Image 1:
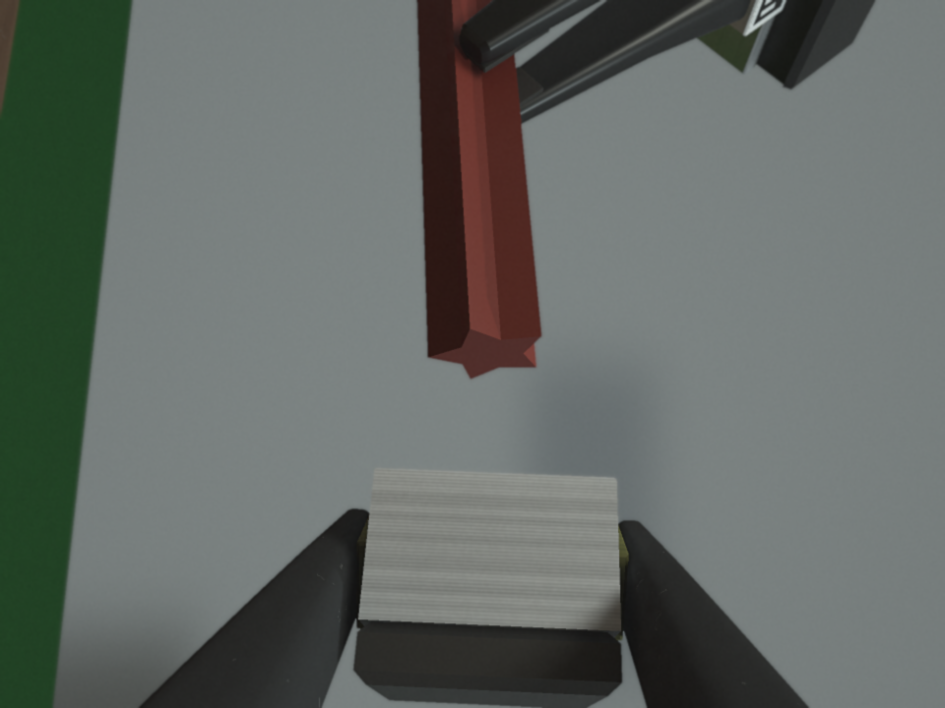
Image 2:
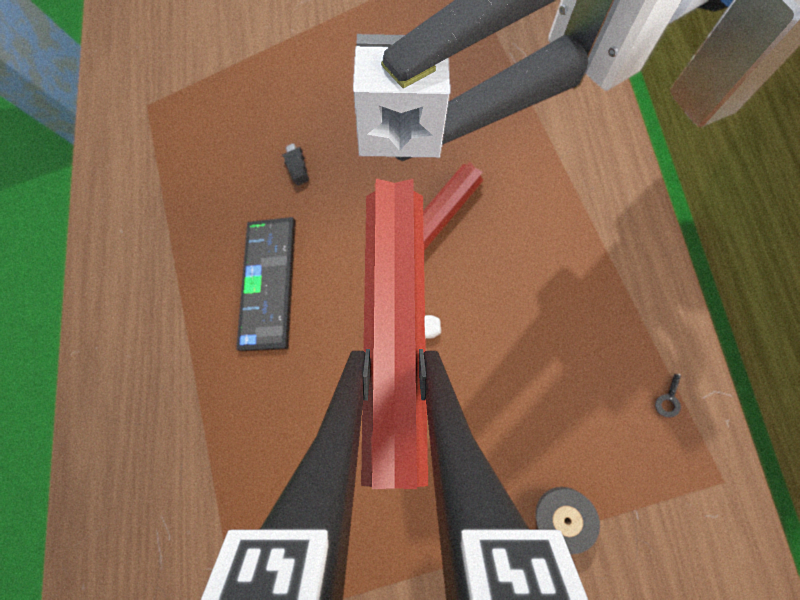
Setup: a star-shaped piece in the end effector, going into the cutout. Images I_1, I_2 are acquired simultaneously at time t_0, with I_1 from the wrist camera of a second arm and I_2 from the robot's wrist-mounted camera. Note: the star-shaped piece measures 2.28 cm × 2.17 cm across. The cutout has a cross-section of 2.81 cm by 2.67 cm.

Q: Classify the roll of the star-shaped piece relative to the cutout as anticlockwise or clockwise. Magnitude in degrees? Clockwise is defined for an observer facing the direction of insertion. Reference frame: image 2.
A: 1° anticlockwise

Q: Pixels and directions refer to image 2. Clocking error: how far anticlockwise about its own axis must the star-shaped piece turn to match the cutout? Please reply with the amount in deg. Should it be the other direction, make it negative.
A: -1

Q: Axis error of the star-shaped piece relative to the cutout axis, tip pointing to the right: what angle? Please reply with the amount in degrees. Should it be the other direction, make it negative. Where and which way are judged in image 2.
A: -1

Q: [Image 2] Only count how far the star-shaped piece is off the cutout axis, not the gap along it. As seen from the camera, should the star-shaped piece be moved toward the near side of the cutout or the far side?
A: near

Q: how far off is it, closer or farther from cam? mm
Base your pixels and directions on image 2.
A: farther, 2 mm

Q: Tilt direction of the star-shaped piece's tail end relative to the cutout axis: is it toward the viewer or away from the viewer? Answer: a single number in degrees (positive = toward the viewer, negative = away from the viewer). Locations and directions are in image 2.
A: -6

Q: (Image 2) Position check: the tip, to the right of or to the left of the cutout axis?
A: Left
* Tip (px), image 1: [489, 354]
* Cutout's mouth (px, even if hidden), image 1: [494, 504]
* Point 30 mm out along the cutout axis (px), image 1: [500, 351]
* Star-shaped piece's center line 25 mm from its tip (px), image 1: [482, 245]
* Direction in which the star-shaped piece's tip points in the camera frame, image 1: [0.06, 0.90, -0.42]
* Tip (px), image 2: [394, 191]
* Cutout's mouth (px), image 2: [400, 127]
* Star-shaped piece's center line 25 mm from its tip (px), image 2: [394, 250]
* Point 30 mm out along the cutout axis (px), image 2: [399, 188]
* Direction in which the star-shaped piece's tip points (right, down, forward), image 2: [0.00, -0.96, 0.28]
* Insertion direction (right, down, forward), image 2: [0.01, -0.93, 0.38]
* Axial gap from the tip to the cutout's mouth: 30 mm
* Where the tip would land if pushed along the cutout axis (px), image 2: [395, 130]
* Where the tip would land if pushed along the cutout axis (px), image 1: [482, 507]

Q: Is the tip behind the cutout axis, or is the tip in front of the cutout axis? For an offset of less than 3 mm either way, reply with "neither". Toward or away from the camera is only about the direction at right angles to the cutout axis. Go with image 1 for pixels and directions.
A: neither
